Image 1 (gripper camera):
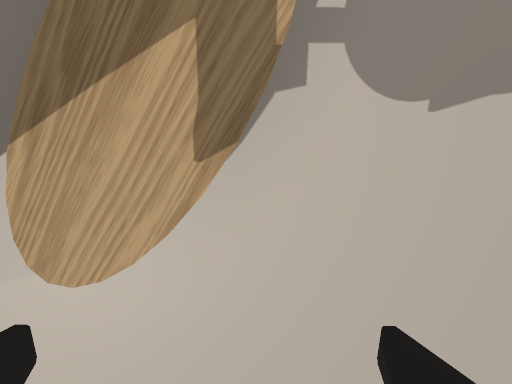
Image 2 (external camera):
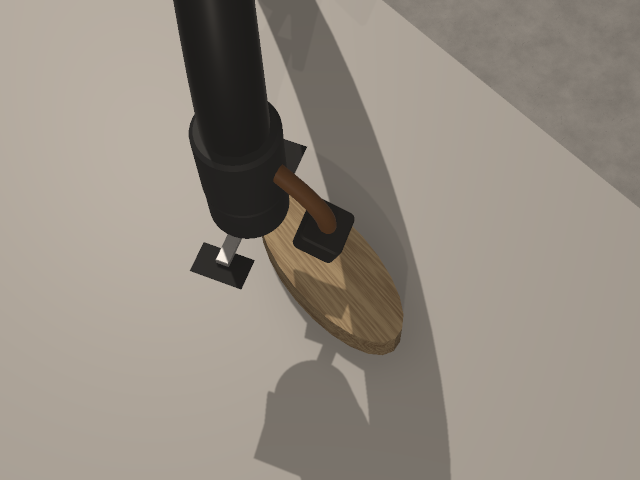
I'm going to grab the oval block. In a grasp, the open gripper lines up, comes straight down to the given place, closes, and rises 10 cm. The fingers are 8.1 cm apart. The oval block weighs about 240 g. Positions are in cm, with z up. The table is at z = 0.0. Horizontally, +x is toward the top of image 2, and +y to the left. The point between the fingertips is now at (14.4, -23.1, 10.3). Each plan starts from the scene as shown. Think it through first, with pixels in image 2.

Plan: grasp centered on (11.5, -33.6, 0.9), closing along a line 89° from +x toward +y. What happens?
Open fingertips: (334, 310) and (423, 310)
Their height above the table: 0.9 cm
Way in: a finger hits the oval block at (333, 304).
Answer: A finger hits the oval block on the way in.

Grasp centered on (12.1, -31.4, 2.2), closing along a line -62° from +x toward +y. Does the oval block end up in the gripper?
Open fingertips: (314, 319) and (393, 279)
Their height above the table: 2.2 cm
Way in: clear.
The fingers overlap it by 1.3 cm from their tips.
Width at the pads: 7.4 cm
Once gripped, the pads press on it about 10° from head-on.
Weight: about 240 g
Center of mass: (328, 268), 4.0 cm horizontally from the middle of where it's gripped
The pads can hold that.
Answer: Yes

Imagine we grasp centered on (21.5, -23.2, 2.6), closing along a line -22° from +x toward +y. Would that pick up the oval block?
Open fingertips: (248, 241) and (281, 169)
Their height above the table: 2.6 cm
Way in: clear.
The fingers overlap it by 0.9 cm from their tips.
They meet a corner or a slope.
That's too steep for friction to hold.
Answer: No

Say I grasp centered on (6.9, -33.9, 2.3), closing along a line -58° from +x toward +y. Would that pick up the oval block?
Open fingertips: (344, 377) and (422, 330)
Their height above the table: 2.3 cm
Way in: clear.
The fingers overlap it by 1.2 cm from their tips.
They only catch its edge, so the first finger pushes it aside.
Answer: No
